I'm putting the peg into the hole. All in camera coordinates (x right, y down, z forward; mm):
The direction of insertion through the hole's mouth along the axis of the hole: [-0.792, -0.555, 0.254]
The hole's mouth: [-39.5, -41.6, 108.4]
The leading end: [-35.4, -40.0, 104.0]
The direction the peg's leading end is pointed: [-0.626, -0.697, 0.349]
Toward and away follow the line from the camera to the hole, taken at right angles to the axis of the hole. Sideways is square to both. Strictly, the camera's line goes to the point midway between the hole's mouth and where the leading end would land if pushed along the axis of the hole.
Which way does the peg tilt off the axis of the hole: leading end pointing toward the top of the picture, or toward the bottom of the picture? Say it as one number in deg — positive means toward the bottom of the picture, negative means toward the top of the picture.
-11
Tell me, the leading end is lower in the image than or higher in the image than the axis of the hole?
higher
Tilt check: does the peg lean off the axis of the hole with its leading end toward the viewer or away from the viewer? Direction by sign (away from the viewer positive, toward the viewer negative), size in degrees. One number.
8
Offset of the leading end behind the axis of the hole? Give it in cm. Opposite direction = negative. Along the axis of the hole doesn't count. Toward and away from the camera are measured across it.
-0.30
